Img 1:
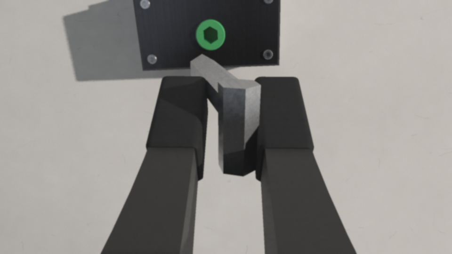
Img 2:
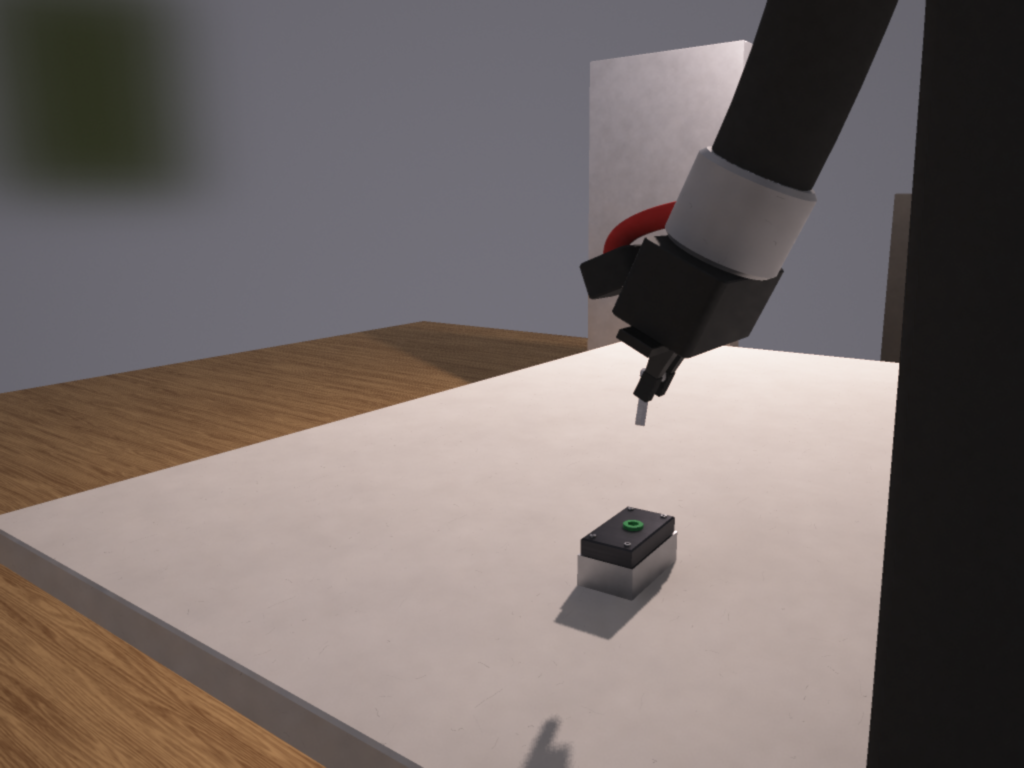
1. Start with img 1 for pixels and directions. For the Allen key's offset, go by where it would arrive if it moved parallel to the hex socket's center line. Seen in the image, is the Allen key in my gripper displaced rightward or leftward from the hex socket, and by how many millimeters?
Rightward, 1.8 mm
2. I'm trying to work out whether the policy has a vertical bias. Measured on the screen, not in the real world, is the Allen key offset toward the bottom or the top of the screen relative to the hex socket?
Bottom
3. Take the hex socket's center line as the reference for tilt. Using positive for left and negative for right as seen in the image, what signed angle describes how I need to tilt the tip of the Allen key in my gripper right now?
-15.3°
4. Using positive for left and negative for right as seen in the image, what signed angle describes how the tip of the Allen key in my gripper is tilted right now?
15.3°
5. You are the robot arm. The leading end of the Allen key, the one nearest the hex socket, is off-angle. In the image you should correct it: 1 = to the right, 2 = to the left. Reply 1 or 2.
1
